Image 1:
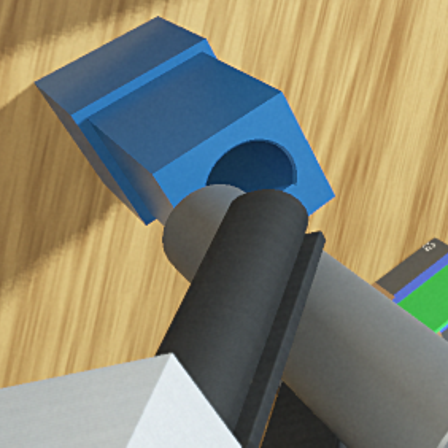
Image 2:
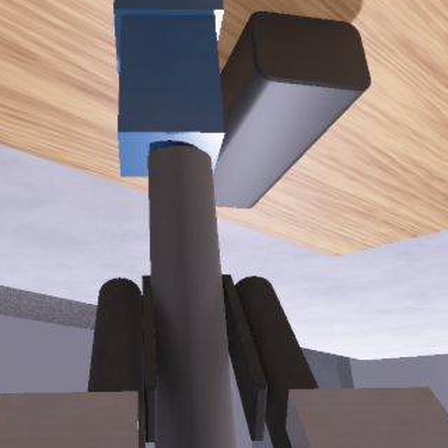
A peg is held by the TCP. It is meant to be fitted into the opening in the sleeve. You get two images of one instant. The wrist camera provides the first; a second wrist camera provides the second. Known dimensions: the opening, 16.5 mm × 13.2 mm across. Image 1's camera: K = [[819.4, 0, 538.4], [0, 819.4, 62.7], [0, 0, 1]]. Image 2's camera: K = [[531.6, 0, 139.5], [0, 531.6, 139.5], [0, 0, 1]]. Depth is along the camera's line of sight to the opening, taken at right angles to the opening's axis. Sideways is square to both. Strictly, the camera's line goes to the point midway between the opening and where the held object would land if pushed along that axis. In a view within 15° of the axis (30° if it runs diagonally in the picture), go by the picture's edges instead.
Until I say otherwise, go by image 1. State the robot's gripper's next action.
Turn the peg 29 deg clockwise, as seen from its rear end. Move the peg 0.010 m up in the image and 0.004 m away from the camera. Then push it straight in.
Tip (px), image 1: (210, 229)
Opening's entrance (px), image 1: (251, 186)
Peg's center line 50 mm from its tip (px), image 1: (368, 367)
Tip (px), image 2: (177, 160)
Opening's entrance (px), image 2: (168, 156)
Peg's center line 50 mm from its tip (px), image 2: (190, 399)
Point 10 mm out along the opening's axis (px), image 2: (169, 192)
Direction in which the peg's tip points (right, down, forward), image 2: [-0.01, -0.87, 0.49]
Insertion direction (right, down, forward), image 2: [0.01, -0.88, 0.48]
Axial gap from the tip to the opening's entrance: 0.006 m
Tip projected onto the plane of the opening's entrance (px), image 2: (176, 136)
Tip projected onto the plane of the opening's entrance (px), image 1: (195, 216)
